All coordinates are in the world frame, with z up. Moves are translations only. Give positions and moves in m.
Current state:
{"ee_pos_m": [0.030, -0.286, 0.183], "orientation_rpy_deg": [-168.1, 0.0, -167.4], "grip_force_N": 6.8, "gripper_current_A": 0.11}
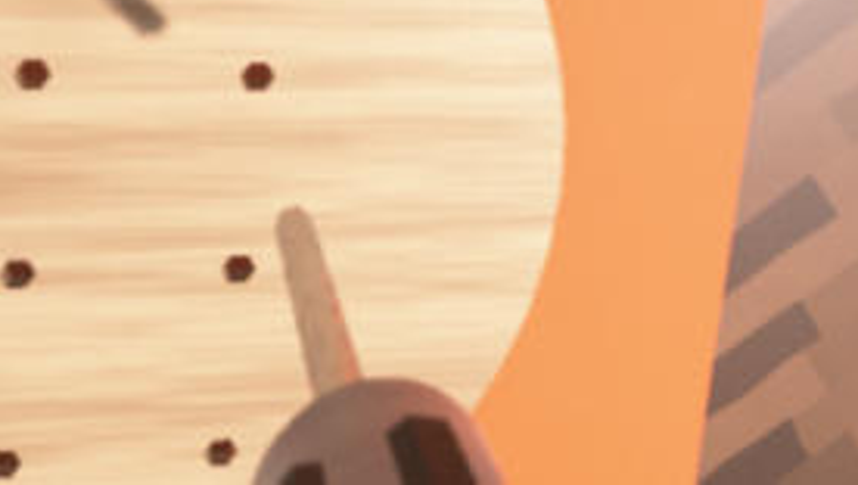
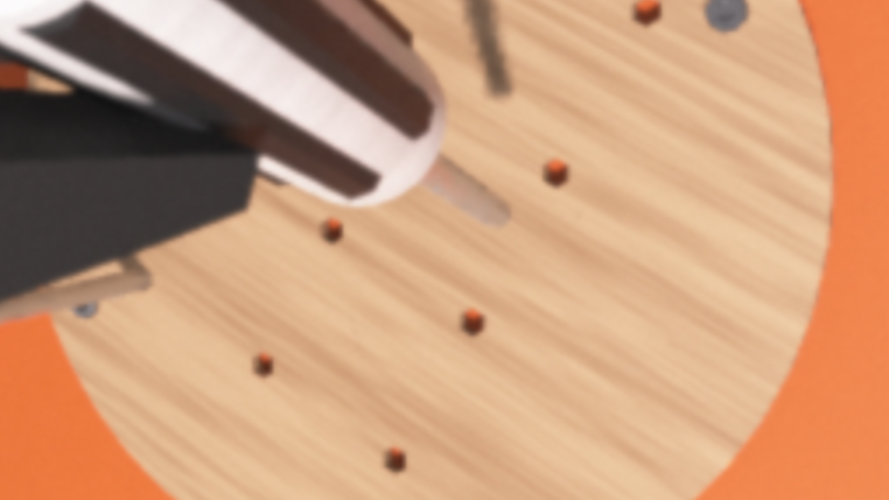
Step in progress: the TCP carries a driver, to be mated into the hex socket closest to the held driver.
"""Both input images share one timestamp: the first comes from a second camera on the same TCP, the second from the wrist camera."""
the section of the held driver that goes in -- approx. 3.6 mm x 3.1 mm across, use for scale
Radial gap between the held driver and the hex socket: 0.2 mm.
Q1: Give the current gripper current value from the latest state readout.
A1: 0.11 A
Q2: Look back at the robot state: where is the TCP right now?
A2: [0.030, -0.286, 0.183]
